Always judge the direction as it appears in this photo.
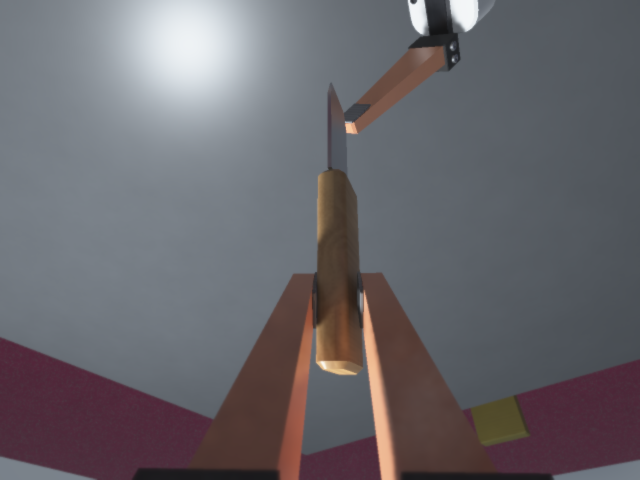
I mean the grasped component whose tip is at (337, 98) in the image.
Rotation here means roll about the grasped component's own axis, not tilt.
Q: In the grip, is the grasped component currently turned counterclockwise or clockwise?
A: Counterclockwise
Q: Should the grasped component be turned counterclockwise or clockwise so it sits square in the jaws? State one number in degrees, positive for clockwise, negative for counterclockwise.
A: 16
